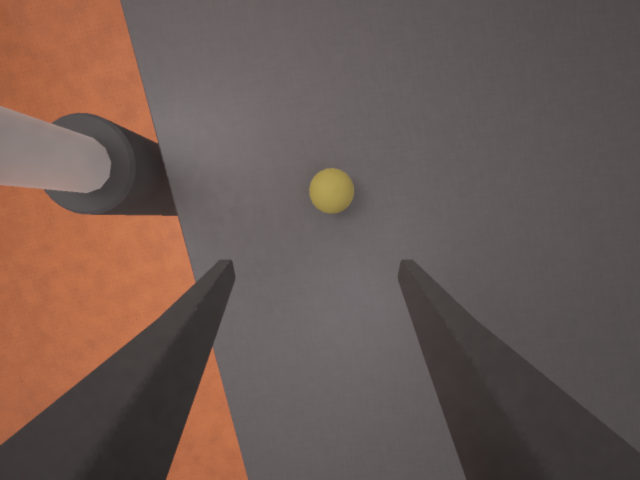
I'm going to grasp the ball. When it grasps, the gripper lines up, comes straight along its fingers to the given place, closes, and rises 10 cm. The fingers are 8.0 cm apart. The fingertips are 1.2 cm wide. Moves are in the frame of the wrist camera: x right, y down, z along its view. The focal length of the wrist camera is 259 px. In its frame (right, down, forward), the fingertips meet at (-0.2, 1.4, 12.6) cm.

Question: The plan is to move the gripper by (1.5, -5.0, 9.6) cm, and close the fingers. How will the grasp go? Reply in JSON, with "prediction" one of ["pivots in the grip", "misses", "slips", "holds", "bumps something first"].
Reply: {"prediction": "slips"}
